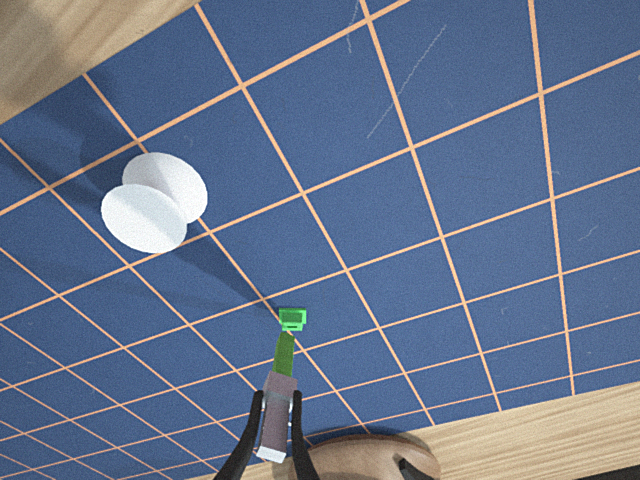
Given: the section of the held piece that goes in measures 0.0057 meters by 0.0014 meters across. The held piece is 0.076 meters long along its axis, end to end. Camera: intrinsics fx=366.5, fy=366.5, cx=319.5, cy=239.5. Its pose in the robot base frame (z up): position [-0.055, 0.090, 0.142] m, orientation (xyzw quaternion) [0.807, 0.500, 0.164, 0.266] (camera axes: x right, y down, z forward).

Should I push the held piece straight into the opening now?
No. Tilt the held piece's back end 19 deg further from the camera, pivoting on its tip. Roll it 21 deg anticlockwise, as seen from its back end. Move the held piece 2.6 mm to the right and 1.9 mm nearer to the camera. Then guide it straight in.
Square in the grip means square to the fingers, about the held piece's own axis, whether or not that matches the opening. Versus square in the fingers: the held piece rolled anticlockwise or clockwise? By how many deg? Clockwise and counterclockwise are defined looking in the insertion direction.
Hard to tell from this view: somewhere between 43 deg clockwise and 9 deg clockwise. I'd look again from closer, or from another side.
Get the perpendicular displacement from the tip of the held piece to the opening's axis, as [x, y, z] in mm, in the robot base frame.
[-0.2, 3.2, 0.0]
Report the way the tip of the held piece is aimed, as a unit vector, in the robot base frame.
[0.28, -0.16, -0.95]
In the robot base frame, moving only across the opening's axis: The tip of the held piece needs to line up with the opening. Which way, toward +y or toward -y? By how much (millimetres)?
3.2 mm +y
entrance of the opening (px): (291, 326)
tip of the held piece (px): (286, 333)
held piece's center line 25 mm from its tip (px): (282, 361)
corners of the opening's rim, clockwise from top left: (286, 325), (297, 326), (297, 328), (286, 327)
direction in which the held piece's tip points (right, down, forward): [-0.02, -0.31, 0.95]
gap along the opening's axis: 2.9 mm
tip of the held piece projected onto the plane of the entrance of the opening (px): (286, 328)
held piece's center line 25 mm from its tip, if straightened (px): (282, 374)
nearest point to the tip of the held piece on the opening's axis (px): (291, 331)
